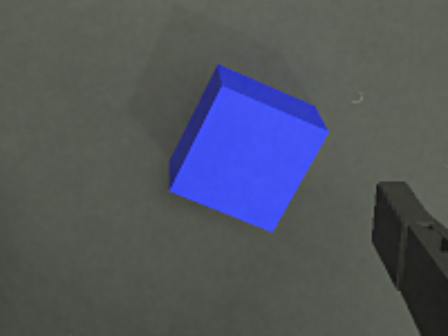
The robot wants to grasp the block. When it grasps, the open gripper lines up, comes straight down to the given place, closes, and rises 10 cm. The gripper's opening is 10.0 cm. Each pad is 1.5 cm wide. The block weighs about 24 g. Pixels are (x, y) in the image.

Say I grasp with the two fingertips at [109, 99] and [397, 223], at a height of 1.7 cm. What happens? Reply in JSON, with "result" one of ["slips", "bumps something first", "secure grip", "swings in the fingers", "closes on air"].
{"result": "secure grip"}
